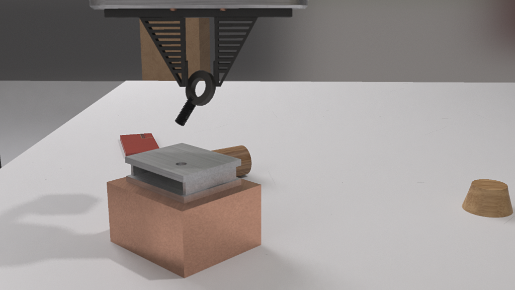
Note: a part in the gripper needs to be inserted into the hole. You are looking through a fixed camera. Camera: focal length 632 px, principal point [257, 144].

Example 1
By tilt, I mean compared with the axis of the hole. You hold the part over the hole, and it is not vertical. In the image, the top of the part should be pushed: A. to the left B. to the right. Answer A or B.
A

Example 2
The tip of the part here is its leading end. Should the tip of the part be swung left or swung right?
It should be swung right.

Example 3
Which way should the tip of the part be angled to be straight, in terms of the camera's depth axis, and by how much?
Toward the camera, 5.8°

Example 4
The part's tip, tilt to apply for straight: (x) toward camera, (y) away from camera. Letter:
x
